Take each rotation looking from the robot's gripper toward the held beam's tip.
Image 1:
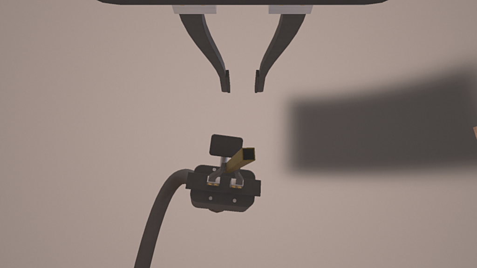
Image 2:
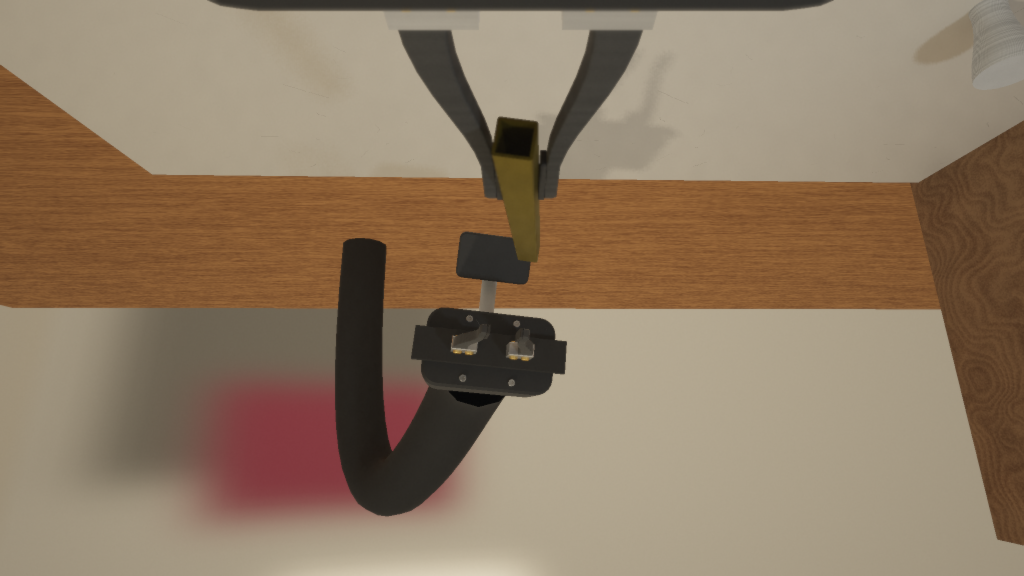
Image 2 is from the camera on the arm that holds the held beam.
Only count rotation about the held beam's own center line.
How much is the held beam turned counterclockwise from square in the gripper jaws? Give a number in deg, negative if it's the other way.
-9
